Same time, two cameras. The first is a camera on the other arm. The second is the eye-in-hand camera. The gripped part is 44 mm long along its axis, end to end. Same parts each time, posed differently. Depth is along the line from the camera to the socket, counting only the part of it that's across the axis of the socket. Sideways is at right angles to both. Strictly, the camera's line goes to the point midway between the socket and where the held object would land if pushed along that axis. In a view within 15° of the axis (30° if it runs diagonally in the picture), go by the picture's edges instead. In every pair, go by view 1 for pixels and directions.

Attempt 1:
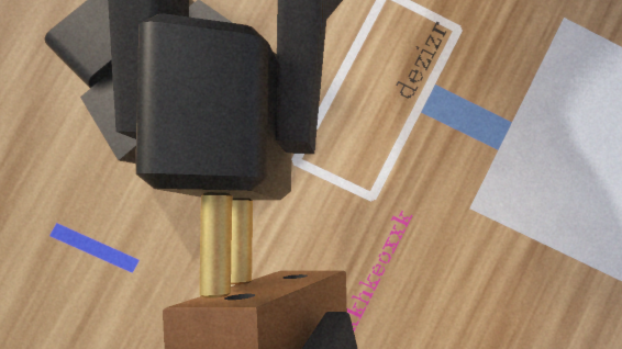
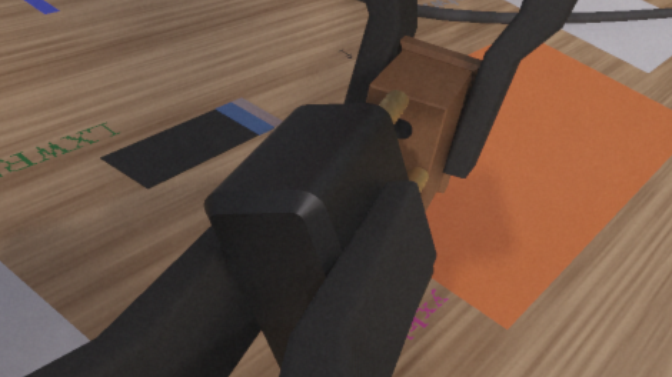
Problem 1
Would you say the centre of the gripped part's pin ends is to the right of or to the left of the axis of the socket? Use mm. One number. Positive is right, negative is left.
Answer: -7
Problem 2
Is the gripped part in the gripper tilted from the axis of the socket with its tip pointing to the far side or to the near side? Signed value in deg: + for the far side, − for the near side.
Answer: -4
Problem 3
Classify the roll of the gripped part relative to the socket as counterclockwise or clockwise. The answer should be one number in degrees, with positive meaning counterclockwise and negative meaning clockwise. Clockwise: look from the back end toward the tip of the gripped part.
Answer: 23
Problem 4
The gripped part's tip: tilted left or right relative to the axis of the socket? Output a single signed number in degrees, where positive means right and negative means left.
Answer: -3
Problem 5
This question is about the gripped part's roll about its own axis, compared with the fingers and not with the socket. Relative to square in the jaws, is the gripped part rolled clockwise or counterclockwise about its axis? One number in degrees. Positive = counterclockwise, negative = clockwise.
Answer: 0
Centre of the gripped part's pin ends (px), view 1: [228, 289]
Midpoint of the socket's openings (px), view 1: [270, 285]
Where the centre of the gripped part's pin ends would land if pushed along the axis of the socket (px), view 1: [228, 296]

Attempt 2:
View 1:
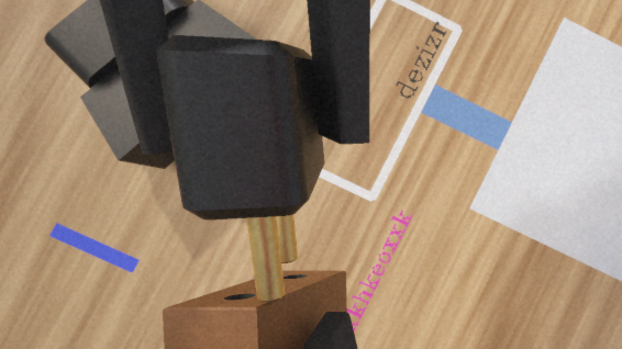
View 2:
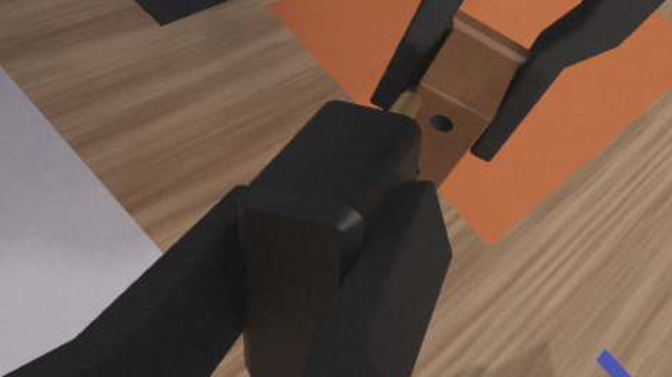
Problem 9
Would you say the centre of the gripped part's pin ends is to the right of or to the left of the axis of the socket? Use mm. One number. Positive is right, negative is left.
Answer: 2
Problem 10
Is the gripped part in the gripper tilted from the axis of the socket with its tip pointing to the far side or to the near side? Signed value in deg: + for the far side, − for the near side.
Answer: 11
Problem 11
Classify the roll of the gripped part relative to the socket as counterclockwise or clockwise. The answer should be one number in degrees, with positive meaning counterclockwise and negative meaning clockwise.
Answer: 21
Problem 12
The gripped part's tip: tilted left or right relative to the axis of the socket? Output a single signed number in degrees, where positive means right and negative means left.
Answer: 4
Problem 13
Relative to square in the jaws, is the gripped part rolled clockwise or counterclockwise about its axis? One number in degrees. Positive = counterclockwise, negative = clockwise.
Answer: -17
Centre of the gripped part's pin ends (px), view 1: [279, 277]
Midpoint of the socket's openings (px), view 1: [270, 285]
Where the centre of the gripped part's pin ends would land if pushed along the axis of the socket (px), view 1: [280, 289]

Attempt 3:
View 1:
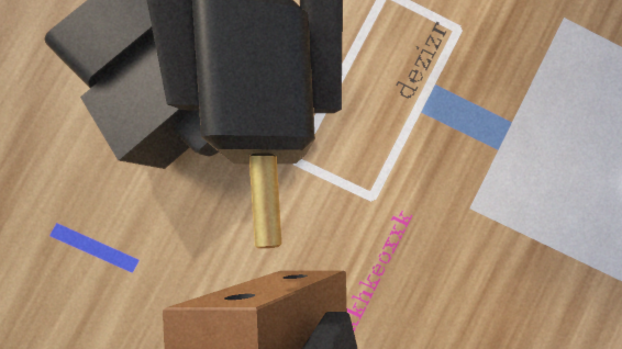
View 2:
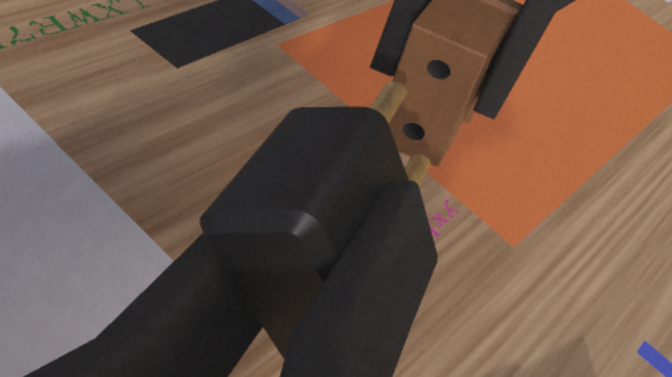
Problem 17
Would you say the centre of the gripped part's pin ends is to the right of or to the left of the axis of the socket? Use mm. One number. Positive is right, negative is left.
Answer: 0
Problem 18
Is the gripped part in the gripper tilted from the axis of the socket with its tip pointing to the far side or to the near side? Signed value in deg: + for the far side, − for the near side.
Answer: -2
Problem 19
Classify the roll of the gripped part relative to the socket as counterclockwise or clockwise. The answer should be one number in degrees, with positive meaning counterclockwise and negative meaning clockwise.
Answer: 30
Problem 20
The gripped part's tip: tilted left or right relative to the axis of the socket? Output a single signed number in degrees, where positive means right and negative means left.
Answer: 1
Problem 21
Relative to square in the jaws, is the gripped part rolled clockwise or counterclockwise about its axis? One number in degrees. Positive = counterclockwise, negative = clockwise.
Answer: 0
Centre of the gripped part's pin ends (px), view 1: [269, 243]
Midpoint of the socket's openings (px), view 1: [270, 285]
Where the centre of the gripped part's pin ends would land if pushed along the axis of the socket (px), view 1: [270, 285]

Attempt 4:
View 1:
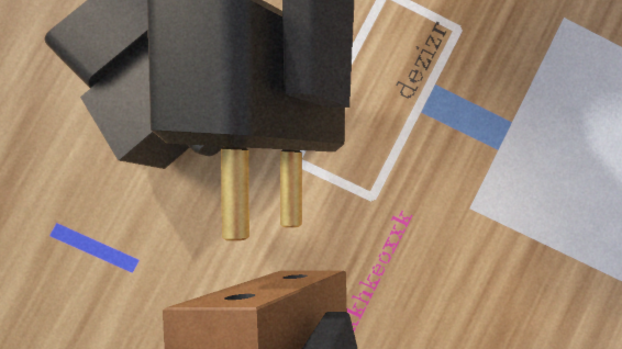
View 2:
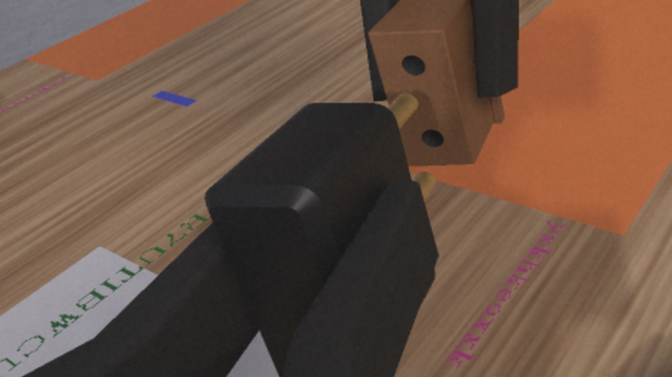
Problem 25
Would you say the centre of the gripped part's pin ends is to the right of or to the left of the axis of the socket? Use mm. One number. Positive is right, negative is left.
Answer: 0
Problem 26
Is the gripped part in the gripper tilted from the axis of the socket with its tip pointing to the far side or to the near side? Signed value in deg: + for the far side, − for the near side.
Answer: 3
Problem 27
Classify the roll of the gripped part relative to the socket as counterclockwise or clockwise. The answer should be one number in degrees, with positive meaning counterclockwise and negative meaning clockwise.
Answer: 0
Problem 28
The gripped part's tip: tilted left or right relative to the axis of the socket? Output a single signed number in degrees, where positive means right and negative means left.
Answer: -2
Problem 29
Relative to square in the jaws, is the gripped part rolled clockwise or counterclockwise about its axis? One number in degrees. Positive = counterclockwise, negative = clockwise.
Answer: 0
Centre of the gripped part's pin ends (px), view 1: [266, 232]
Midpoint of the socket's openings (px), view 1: [270, 285]
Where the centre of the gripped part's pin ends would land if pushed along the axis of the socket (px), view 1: [267, 283]

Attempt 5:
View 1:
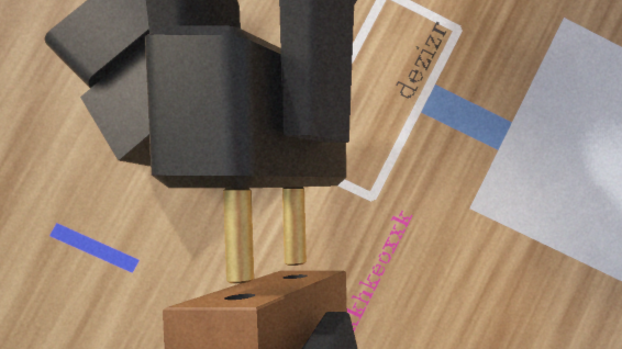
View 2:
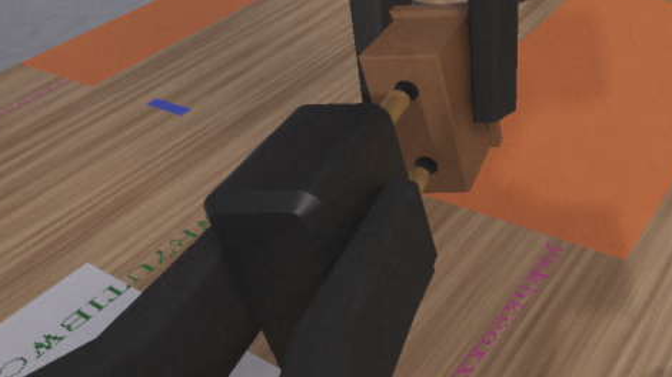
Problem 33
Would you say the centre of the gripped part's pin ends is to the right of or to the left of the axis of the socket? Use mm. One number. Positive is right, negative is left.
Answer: 0
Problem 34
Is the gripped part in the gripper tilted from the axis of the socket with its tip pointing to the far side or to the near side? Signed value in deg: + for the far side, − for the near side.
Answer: 0
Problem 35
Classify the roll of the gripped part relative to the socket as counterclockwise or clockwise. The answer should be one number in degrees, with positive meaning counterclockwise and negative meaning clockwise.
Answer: 0
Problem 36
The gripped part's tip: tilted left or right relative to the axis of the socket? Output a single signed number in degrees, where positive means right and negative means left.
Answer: 0
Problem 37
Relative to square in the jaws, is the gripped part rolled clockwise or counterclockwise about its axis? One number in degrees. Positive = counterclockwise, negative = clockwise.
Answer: 0
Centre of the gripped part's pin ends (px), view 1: [270, 272]
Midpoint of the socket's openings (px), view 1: [270, 285]
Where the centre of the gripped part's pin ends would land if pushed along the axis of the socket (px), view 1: [271, 285]
